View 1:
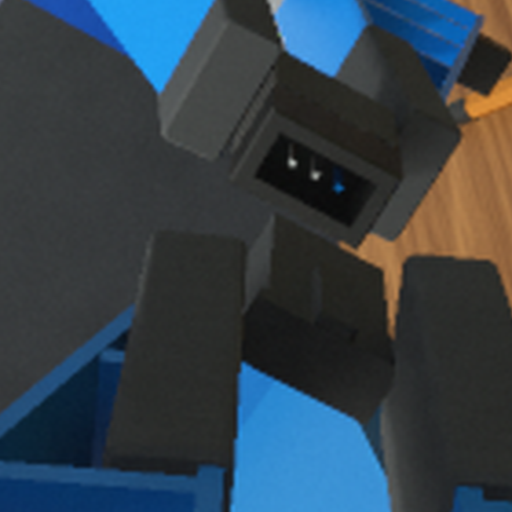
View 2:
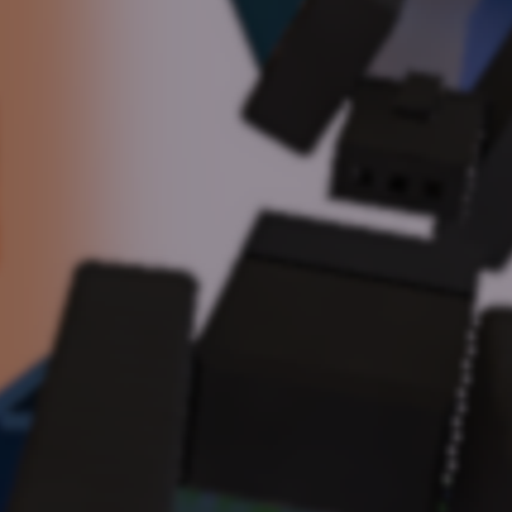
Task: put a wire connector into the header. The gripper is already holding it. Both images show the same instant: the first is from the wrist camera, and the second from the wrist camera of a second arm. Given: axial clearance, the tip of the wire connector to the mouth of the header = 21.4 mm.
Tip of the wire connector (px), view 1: (314, 262)
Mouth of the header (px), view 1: (315, 180)
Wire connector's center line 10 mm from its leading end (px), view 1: (314, 311)
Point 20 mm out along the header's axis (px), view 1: (315, 258)
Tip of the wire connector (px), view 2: (398, 183)
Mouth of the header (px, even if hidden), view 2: (363, 288)
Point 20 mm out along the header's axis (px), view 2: (394, 190)
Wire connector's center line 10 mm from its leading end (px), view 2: (410, 144)
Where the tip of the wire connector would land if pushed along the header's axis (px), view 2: (366, 286)
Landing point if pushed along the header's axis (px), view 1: (315, 179)
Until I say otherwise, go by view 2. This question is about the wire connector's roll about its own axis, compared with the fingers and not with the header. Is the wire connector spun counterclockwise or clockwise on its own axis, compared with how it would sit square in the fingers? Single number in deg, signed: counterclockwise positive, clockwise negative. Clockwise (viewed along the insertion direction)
-24
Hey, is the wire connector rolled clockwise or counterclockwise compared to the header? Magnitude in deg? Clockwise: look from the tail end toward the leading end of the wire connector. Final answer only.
0°
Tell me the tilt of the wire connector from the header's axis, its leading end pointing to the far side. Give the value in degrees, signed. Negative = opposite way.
0
